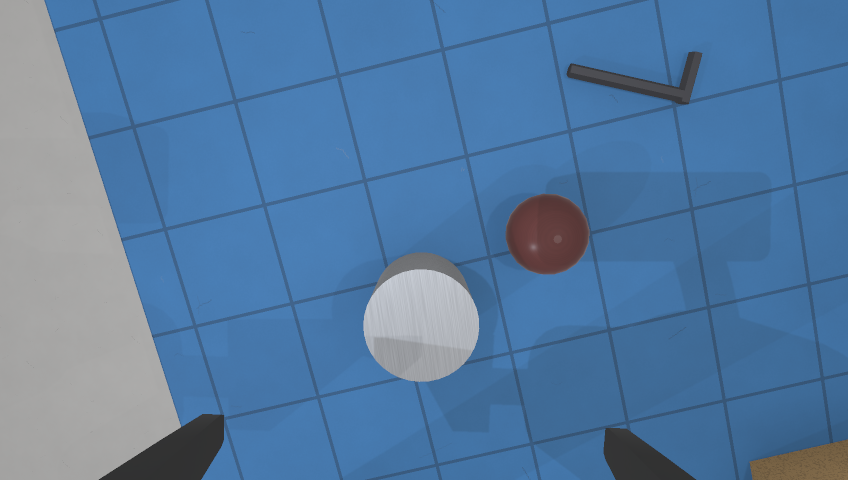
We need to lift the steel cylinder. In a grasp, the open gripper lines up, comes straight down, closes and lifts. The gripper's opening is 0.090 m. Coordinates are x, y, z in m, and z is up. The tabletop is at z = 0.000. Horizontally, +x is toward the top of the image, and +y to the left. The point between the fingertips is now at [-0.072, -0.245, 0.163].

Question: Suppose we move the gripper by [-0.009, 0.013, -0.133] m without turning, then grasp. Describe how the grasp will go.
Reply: It's held firmly, and lifts cleanly.
